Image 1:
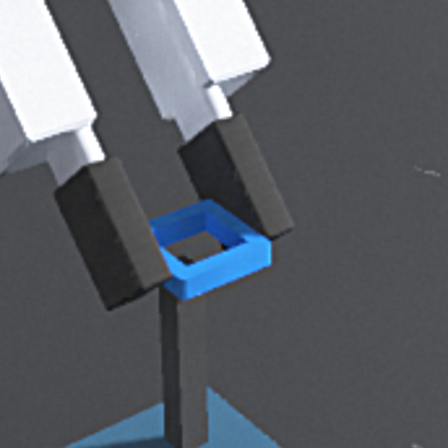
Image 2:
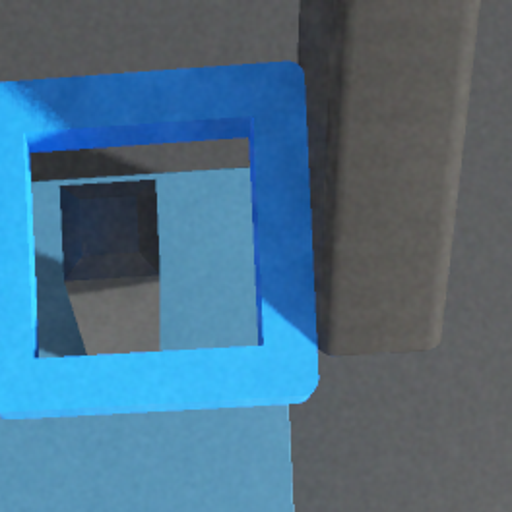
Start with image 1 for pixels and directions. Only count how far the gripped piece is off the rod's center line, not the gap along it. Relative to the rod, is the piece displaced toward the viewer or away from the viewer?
Toward the viewer

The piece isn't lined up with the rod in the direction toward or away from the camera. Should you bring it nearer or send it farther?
Farther

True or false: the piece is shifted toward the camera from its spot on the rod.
True

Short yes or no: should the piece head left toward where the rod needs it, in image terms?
Yes

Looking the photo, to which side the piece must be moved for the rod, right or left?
Left
